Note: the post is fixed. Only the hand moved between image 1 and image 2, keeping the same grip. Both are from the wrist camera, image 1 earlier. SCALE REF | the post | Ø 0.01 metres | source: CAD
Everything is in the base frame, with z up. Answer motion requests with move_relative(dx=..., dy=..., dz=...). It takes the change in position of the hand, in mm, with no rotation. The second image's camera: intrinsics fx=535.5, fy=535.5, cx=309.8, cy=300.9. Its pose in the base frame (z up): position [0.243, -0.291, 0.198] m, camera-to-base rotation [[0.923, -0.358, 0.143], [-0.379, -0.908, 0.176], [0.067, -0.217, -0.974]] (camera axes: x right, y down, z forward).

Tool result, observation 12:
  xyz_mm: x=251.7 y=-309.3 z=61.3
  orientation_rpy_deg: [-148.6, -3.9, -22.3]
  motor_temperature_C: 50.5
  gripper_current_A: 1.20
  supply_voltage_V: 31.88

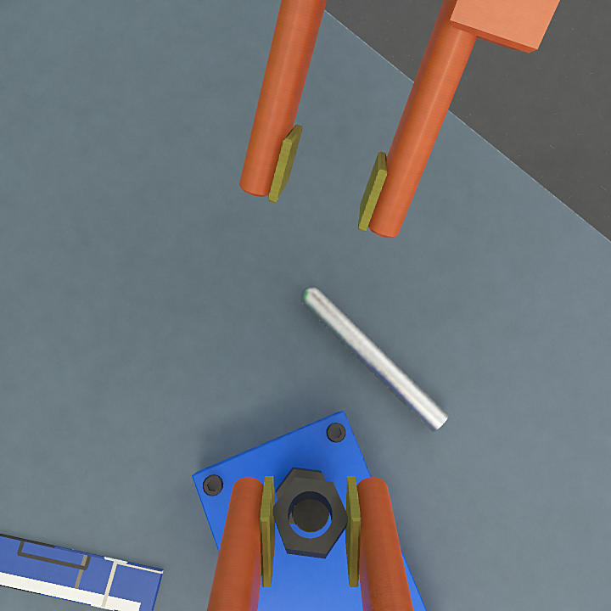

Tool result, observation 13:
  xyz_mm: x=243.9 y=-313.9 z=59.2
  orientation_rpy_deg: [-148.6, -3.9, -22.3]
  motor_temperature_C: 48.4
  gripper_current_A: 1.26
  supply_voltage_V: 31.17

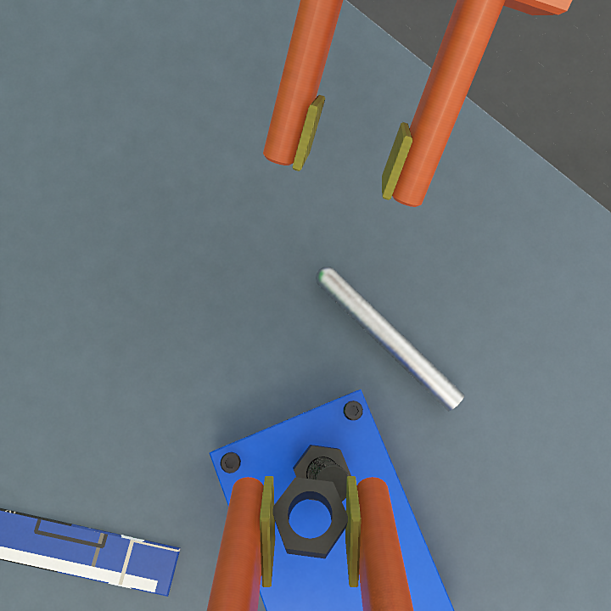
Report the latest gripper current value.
1.26 A

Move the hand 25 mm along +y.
move_relative(dx=0.0, dy=25.0, dz=0.0)
